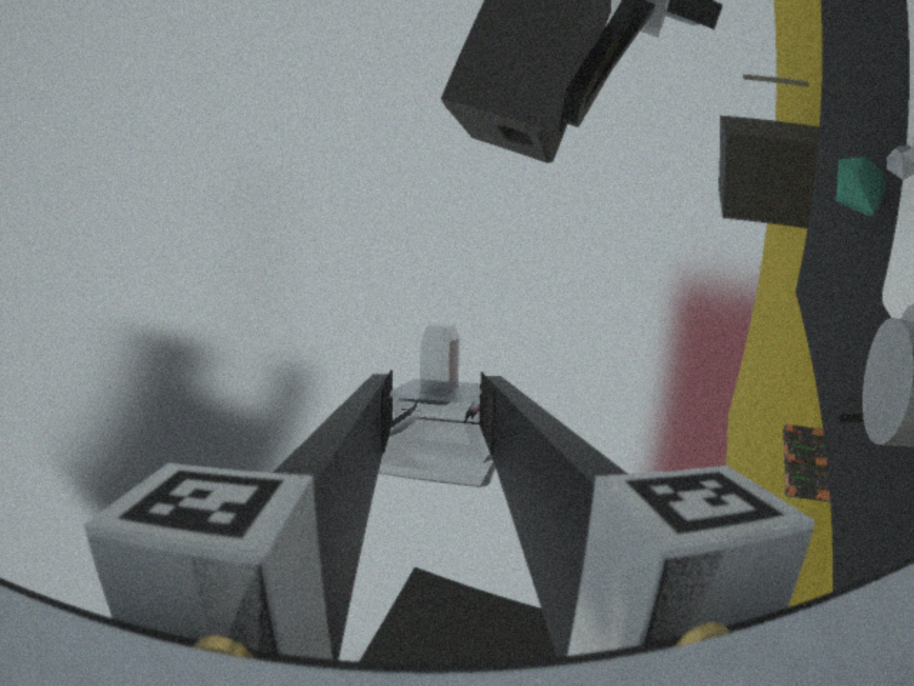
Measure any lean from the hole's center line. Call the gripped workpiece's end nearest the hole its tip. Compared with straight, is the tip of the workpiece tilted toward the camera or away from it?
The tip is tilted 6° away from the camera.

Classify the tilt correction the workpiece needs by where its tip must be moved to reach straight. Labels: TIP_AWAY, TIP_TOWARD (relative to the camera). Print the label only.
TIP_TOWARD

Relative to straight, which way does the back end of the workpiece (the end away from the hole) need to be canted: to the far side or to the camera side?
Far side

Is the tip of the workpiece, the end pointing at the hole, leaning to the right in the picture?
No

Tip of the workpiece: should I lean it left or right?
Right.

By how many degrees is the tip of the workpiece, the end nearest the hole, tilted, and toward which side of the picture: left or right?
20° to the left
